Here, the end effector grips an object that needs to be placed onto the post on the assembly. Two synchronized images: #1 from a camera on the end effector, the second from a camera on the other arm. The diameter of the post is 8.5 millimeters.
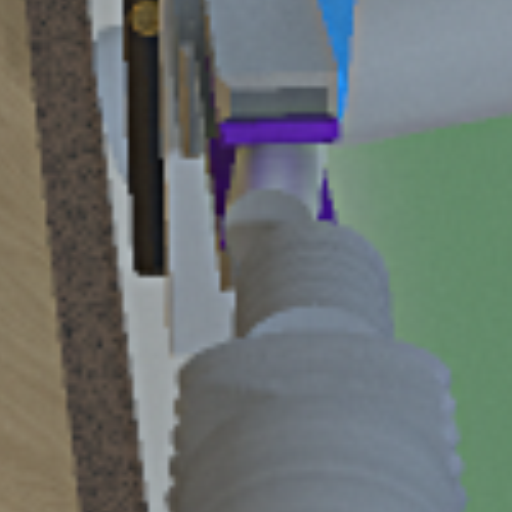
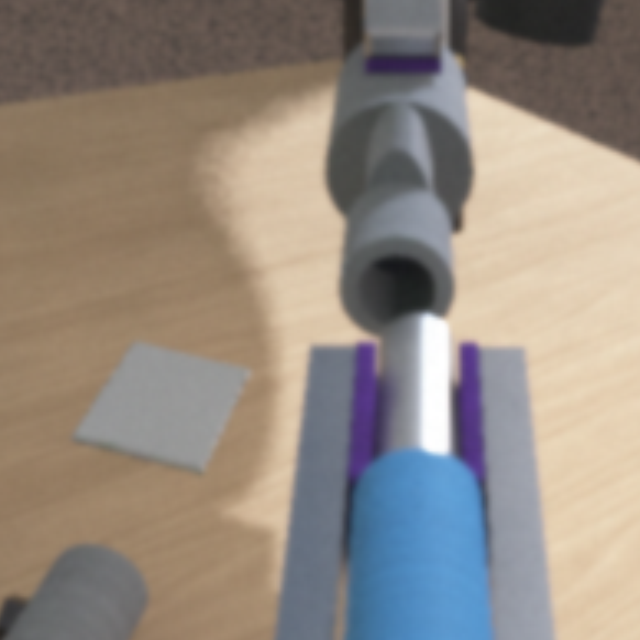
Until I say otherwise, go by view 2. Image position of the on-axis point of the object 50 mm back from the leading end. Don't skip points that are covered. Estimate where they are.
[400, 141]
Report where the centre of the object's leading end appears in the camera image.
[396, 290]
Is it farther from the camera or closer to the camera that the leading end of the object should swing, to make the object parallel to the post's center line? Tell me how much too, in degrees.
Closer, 3 degrees
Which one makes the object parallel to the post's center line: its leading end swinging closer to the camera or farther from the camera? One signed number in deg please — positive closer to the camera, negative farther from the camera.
3
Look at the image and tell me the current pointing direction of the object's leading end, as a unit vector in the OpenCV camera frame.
[0.01, 0.37, -0.93]
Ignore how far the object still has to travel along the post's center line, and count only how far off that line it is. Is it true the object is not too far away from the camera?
Yes
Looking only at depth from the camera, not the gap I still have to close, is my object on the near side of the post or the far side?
It's on the near side.
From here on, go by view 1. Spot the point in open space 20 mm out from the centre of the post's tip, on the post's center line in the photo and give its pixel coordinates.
[254, 335]
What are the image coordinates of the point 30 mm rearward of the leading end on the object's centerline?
[315, 465]
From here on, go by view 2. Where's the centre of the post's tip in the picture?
[416, 348]
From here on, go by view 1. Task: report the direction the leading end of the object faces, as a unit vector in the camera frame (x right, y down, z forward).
[-0.03, -0.47, 0.88]
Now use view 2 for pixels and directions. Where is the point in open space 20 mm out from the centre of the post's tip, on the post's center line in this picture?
[415, 279]
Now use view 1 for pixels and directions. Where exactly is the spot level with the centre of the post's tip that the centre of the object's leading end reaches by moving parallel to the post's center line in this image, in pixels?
[316, 255]
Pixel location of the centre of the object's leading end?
[312, 288]
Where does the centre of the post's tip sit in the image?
[269, 231]
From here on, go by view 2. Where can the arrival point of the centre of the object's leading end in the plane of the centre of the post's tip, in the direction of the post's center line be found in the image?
[396, 314]
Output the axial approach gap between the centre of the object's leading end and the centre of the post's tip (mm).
6.6 mm
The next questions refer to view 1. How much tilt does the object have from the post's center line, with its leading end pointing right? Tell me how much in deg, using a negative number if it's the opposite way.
-3
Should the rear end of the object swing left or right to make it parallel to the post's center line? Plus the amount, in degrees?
Left, 3 degrees
